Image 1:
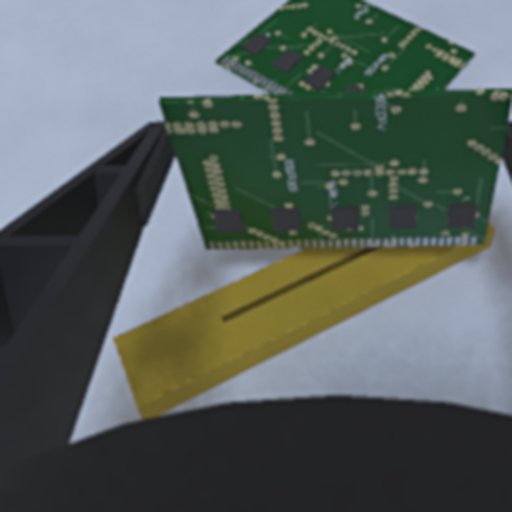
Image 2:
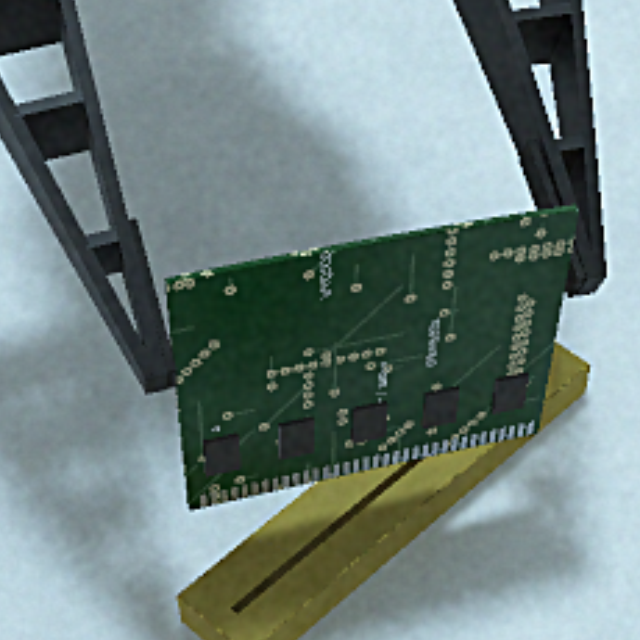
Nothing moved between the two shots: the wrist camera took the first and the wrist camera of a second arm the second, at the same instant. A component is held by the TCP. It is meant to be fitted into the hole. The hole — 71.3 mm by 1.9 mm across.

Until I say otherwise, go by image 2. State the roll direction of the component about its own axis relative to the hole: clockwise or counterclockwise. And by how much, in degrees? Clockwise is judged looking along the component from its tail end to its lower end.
clockwise, 28 degrees
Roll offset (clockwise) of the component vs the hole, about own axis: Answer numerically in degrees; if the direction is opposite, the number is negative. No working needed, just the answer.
28
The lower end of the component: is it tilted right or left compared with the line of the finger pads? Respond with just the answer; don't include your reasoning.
left
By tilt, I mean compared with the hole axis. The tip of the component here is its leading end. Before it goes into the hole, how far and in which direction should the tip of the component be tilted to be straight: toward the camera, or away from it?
2° away from the camera
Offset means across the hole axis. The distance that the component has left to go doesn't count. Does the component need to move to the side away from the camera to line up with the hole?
No
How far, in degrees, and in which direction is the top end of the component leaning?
2° to the right
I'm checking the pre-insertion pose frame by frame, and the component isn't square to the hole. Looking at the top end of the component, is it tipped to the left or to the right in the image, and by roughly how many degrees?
To the right, about 2°
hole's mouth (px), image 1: (347, 260)
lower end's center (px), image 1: (344, 245)
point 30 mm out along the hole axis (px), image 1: (348, 193)
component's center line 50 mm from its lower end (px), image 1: (336, 119)
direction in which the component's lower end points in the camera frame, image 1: [0.04, 0.67, 0.74]
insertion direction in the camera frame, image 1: [0.00, 0.69, 0.72]
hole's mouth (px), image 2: (364, 501)
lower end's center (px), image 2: (367, 467)
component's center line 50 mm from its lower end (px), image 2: (377, 274)
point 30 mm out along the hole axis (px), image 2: (365, 402)
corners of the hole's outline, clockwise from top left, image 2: (234, 604), (476, 405), (483, 410), (241, 610)
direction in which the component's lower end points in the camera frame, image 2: [-0.05, 0.54, 0.84]
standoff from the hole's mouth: 9.2 mm
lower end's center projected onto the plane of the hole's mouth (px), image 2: (366, 496)
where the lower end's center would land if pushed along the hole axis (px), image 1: (344, 264)
